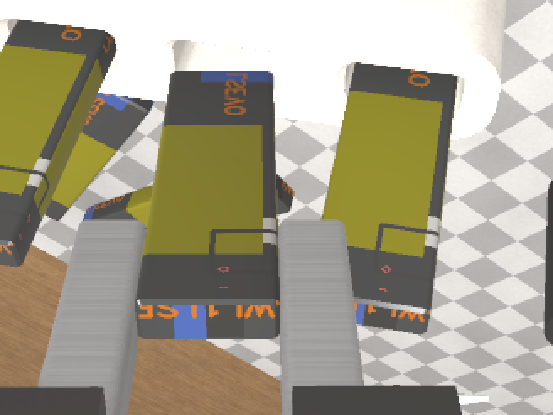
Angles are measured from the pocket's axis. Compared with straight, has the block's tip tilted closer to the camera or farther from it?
Farther from the camera.
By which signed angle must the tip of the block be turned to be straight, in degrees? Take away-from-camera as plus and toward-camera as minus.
-19°
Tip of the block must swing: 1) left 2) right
2
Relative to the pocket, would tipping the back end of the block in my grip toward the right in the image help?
No
